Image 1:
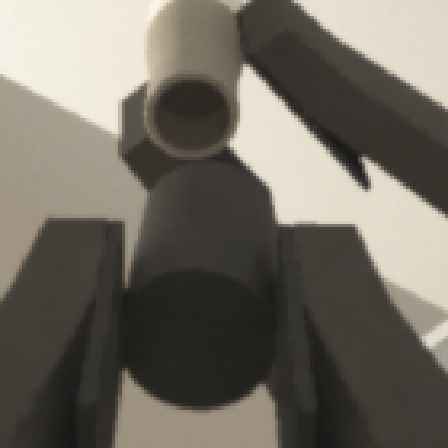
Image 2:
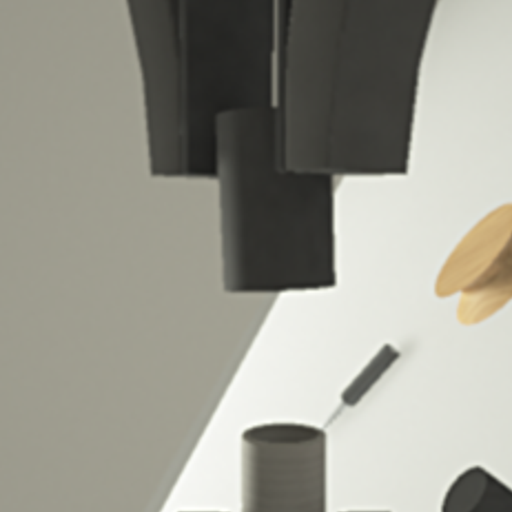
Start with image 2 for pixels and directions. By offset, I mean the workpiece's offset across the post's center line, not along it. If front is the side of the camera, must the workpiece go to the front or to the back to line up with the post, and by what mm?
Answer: To the back, 6 mm.

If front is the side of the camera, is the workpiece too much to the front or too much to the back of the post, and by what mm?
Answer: Too much to the front, 6 mm.

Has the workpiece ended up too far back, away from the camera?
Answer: No

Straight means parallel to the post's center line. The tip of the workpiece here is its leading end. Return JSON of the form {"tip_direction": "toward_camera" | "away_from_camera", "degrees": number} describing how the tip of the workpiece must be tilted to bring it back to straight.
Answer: {"tip_direction": "away_from_camera", "degrees": 2}

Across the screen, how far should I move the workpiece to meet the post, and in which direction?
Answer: 1 mm to the right

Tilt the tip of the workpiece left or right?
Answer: Left
